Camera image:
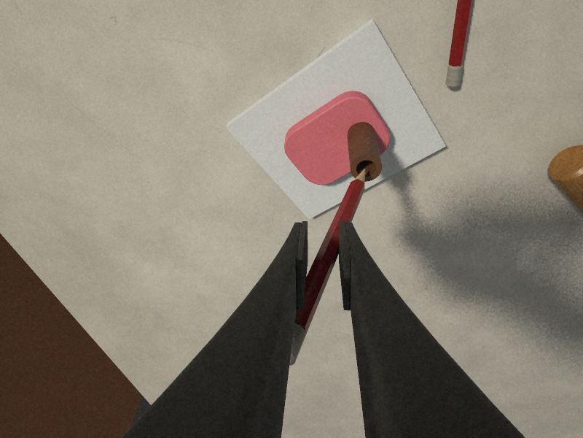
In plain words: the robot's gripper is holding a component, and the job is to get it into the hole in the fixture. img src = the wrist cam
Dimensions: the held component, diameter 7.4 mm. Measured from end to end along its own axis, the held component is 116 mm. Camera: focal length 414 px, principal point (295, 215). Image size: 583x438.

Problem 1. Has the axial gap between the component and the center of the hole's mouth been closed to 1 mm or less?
Yes
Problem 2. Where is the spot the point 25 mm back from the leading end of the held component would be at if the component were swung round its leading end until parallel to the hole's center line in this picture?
(369, 199)
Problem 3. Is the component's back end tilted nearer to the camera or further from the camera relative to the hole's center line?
Nearer
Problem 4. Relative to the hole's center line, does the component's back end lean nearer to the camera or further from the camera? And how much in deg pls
Nearer, 7.1°
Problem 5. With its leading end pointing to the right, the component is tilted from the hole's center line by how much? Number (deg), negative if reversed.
15.0
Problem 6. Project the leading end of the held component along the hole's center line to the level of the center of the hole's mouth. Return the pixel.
(364, 169)
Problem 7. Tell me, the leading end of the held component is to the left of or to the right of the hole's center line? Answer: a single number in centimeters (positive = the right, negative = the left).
-0.1
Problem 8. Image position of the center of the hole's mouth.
(366, 168)
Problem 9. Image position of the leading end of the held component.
(364, 169)
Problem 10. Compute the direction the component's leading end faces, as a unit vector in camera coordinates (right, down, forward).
[0.33, -0.55, 0.77]
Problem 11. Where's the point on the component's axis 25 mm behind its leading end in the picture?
(353, 195)
